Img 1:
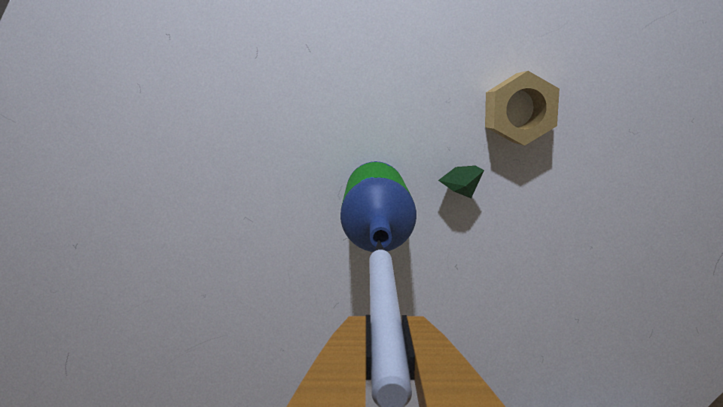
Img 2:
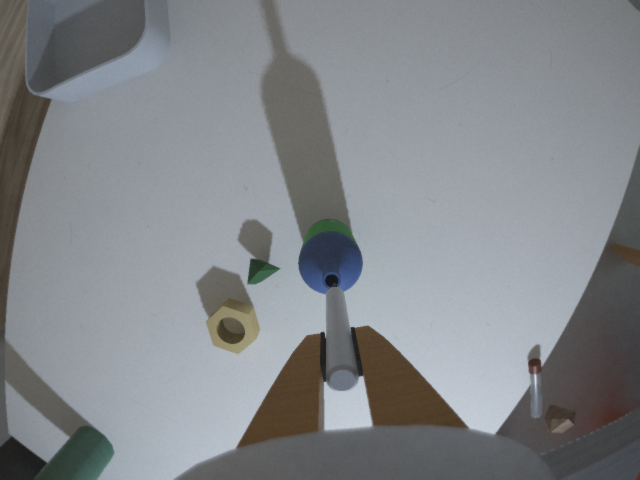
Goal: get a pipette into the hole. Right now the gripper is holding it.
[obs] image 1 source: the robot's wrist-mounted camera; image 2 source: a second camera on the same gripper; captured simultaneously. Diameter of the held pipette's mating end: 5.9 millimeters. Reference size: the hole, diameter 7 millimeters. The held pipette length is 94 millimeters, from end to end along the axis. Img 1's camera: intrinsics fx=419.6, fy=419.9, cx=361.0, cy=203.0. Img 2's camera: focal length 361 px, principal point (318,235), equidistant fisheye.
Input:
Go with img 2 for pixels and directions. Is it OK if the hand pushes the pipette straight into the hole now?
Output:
Not yet. Shift the pipette 1.0 mm left. Then push it straight in.
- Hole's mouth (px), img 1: (380,237)
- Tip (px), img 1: (378,241)
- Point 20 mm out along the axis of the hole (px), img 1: (382,253)
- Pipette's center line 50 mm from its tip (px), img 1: (383,296)
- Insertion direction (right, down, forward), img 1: [0.01, -0.22, 0.97]
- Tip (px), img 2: (334,283)
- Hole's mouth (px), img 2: (331,280)
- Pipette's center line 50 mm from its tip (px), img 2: (337,319)
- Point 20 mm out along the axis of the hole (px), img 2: (332,292)
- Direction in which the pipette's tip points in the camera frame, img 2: [0.02, -0.13, 0.99]
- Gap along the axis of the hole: 6.0 mm
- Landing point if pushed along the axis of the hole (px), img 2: (333,280)
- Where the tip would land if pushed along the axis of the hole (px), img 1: (378,237)

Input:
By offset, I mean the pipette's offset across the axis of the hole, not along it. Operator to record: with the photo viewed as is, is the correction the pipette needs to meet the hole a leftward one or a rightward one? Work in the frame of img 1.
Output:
Rightward
